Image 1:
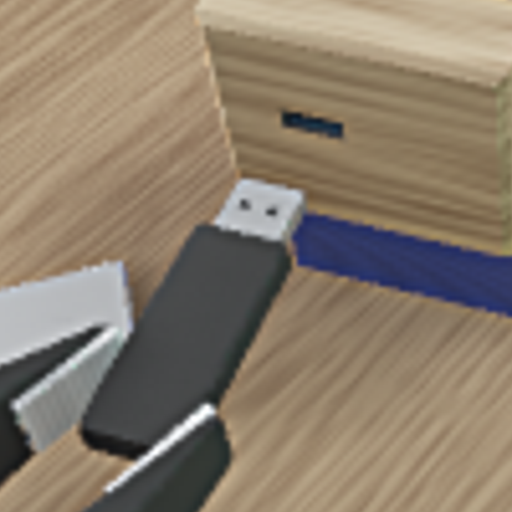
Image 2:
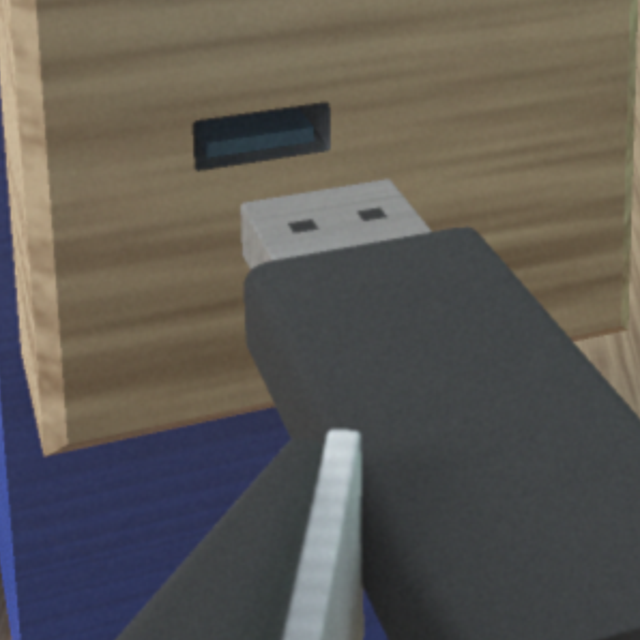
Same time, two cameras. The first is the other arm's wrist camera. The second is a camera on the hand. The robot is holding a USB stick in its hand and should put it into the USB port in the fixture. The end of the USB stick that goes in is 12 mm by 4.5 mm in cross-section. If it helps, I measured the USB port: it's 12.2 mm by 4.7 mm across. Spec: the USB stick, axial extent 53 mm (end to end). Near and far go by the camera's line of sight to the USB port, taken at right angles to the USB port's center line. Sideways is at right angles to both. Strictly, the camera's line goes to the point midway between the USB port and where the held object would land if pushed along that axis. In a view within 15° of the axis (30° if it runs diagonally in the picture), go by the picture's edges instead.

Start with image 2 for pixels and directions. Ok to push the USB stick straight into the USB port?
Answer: Yes. It's lined up and straight, so guide it straight in.
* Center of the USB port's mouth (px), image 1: (312, 125)
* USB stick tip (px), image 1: (274, 192)
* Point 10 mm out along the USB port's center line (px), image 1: (290, 163)
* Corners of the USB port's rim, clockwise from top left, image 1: (279, 109), (342, 122), (344, 140), (283, 127)
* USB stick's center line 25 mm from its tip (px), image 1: (211, 303)
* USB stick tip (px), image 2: (317, 216)
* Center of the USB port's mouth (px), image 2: (263, 136)
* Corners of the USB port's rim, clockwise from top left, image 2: (192, 120), (330, 101), (331, 150), (194, 172)
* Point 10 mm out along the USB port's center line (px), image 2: (293, 180)
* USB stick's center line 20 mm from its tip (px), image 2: (400, 341)
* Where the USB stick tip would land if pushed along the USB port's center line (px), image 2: (263, 136)
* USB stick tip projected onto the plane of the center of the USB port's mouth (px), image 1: (312, 125)
